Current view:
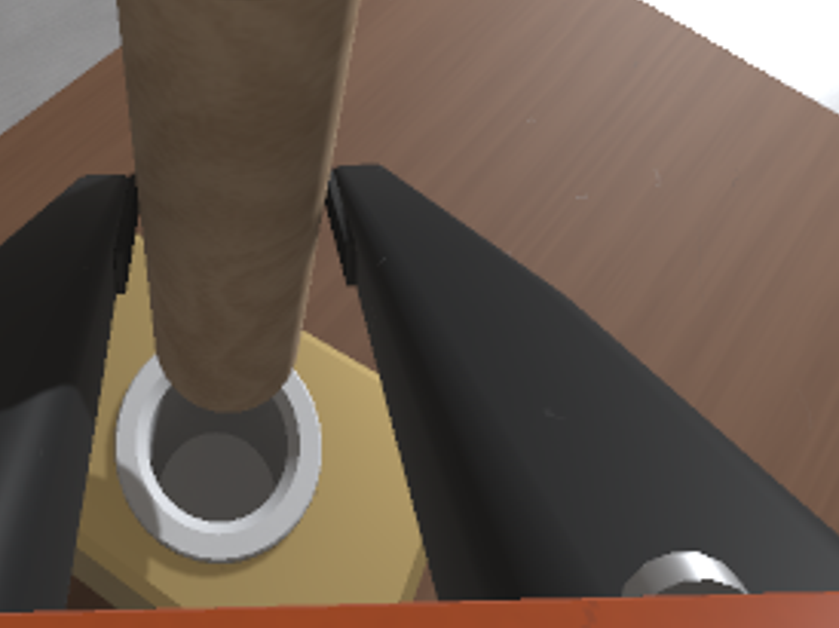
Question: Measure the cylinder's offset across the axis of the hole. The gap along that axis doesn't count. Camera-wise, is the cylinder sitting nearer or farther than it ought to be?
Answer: farther
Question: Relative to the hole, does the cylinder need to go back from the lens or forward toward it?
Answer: Forward toward the lens, 10.8 mm.
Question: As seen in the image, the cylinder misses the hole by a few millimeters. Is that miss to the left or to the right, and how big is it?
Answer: To the right, 1.0 mm
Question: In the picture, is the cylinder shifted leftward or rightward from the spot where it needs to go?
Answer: It's shifted rightward.
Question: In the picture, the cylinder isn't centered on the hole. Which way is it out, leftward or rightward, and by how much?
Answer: Rightward, 1.0 mm
